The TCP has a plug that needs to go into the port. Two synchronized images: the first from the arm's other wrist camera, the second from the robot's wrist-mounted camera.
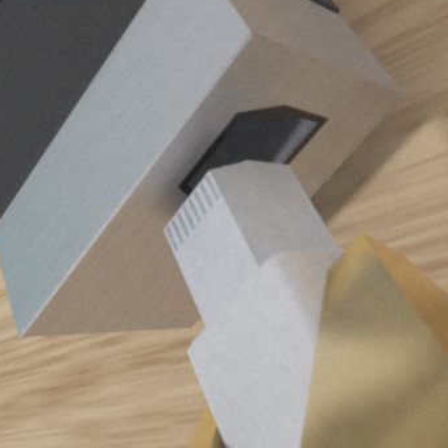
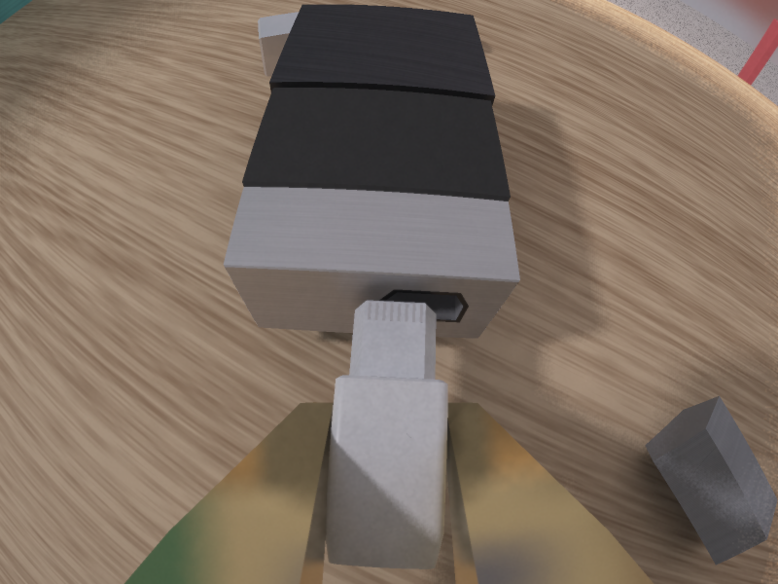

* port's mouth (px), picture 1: [248, 159]
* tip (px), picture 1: [221, 201]
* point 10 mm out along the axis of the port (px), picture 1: [283, 218]
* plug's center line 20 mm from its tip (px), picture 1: [291, 338]
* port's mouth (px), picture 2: [422, 306]
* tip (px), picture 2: [395, 313]
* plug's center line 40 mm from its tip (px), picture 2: [384, 523]
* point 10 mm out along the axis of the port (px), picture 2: [422, 353]
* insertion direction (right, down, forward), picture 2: [0.03, -0.89, 0.45]
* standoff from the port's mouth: 2.4 mm
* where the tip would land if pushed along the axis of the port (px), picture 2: [395, 302]
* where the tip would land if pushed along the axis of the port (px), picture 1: [214, 187]
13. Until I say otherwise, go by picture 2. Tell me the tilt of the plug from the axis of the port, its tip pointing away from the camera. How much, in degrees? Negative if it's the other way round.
-1
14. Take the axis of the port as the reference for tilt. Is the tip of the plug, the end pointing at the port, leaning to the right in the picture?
Yes
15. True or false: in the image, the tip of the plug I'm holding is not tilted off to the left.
True
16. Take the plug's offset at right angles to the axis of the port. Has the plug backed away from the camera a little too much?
No
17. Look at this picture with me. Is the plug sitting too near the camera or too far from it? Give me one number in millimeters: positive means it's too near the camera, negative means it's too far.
+2.3 mm
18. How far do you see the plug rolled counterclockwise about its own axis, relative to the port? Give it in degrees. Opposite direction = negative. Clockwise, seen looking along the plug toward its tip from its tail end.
4
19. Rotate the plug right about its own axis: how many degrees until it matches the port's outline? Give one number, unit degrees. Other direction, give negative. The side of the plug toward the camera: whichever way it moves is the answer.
4
